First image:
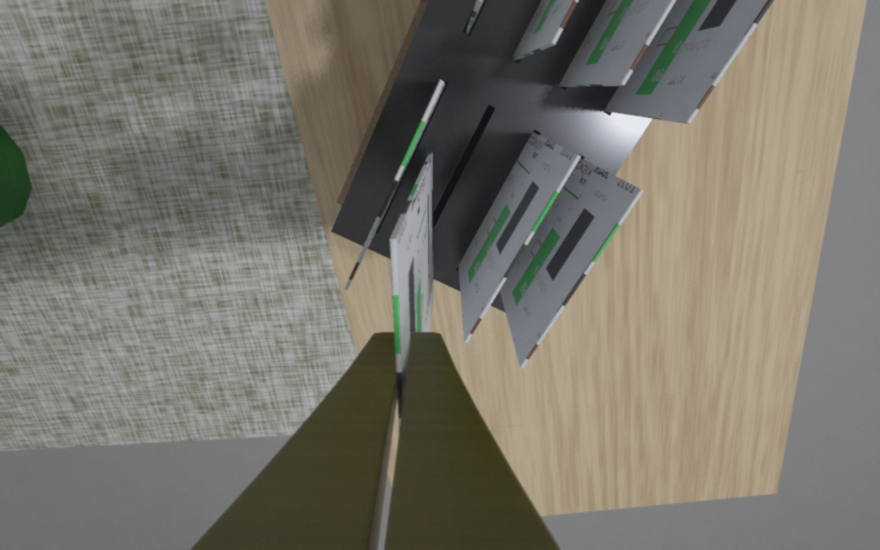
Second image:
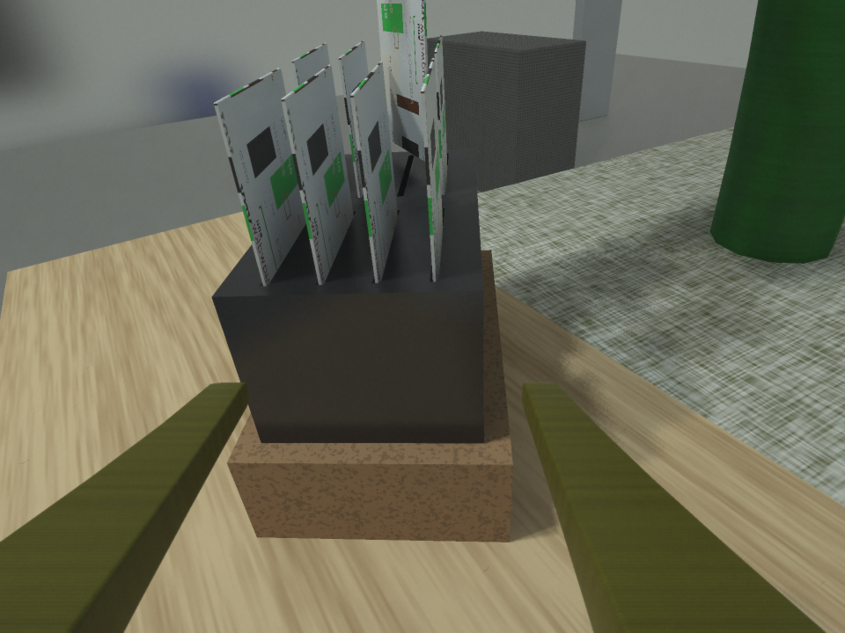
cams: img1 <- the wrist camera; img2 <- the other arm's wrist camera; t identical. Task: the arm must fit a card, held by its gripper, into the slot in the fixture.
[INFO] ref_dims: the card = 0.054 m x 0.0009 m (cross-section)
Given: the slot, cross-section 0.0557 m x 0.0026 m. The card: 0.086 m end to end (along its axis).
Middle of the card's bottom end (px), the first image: (431, 232)
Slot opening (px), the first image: (452, 183)
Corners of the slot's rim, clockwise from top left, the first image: (488, 104), (495, 108), (420, 253), (414, 250)
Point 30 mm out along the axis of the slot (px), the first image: (453, 204)
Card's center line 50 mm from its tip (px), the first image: (418, 296)
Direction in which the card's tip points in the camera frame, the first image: [0.05, -0.40, 0.92]
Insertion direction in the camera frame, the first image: [0.01, -0.38, 0.92]
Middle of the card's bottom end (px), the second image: (407, 150)
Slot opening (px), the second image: (406, 173)
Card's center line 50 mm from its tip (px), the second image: (400, 29)
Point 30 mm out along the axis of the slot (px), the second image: (400, 103)
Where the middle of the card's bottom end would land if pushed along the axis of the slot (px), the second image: (408, 162)
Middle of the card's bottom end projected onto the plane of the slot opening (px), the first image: (432, 227)
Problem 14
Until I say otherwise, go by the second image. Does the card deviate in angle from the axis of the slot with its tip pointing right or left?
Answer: Left
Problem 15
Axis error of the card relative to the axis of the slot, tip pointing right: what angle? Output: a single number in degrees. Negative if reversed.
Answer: -2
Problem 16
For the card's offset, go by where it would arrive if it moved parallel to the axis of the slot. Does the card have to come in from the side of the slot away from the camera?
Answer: Yes
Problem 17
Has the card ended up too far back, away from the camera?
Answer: Yes
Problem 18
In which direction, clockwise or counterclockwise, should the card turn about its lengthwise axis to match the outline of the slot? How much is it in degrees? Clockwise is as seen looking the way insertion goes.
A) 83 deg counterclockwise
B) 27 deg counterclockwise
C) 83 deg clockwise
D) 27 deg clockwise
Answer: D
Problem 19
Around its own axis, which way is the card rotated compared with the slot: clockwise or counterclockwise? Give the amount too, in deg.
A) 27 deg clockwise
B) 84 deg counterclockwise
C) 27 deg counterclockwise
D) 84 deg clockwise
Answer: C
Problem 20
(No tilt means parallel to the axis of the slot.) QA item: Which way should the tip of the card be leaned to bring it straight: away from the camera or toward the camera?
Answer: The tip should be leaned 2° away from the camera.
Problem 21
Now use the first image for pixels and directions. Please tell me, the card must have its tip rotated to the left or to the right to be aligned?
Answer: To the left.
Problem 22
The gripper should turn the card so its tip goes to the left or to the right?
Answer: So the tip goes to the left.
